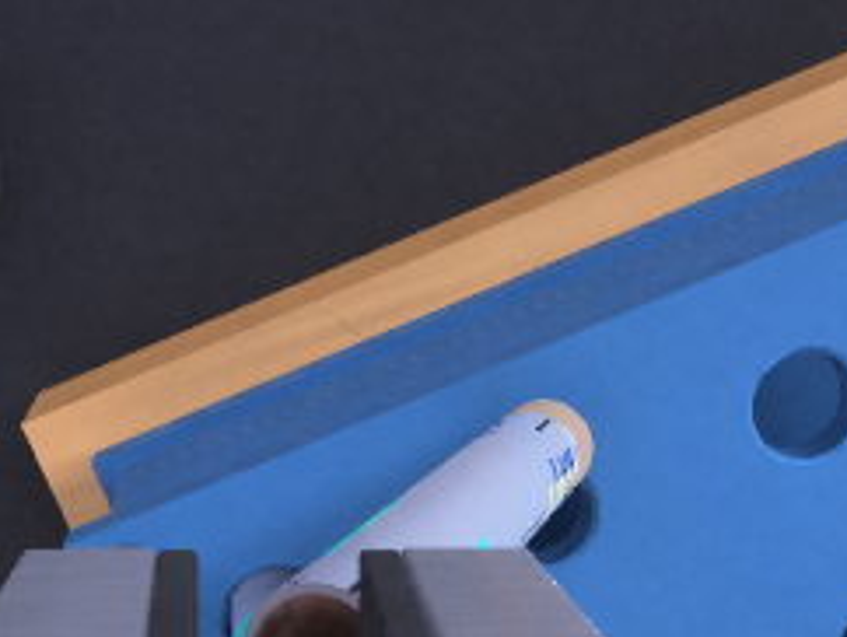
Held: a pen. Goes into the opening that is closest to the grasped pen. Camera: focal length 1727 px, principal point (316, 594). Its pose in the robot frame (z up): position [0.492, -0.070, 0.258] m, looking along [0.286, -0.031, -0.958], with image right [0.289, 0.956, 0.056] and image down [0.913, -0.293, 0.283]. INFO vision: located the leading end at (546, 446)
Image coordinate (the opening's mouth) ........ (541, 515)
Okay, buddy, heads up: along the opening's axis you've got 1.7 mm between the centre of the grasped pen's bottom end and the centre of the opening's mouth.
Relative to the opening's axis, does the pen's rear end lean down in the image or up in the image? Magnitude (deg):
Up, 1°

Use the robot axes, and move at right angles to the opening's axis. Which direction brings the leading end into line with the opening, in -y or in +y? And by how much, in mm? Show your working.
Move right ≈ 0.1 mm, along [0.29, 0.96, 0.00]
Move down in the image ≈ 8.1 mm, along [0.96, -0.29, 0.00]
y: 0.1 × 0.96 + 8.1 × -0.29 = -2.3 mm
Answer: -y, 2.3 mm

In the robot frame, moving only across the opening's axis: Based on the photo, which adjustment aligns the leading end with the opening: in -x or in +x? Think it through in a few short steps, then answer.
Move right ≈ 0.1 mm, along [0.29, 0.96, 0.00]
Move down in the image ≈ 8.1 mm, along [0.96, -0.29, 0.00]
x: 0.1 × 0.29 + 8.1 × 0.96 = 7.8 mm
Answer: +x

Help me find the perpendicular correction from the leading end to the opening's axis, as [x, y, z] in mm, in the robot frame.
[7.8, -2.3, 0.0]

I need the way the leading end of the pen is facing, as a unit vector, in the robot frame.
[0.12, 0.34, -0.93]

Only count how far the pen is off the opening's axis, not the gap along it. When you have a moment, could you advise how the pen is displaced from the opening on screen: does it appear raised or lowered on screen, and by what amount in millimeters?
Raised, 8.1 mm

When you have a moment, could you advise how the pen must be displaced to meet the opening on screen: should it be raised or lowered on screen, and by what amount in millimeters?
Lowered, 8.1 mm

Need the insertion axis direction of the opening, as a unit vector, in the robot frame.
[0.00, 0.00, -1.00]

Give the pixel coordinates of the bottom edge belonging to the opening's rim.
(539, 567)

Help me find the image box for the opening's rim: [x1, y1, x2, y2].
[487, 462, 594, 567]

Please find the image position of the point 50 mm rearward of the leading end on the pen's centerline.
(432, 552)

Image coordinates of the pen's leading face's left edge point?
(507, 444)

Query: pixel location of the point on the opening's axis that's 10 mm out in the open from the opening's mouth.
(558, 538)

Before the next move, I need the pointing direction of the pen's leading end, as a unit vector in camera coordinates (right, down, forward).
[0.31, -0.25, 0.92]

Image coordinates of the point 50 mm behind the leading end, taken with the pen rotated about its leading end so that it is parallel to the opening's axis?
(660, 571)

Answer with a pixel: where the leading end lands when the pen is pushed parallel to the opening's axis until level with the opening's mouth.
(543, 443)
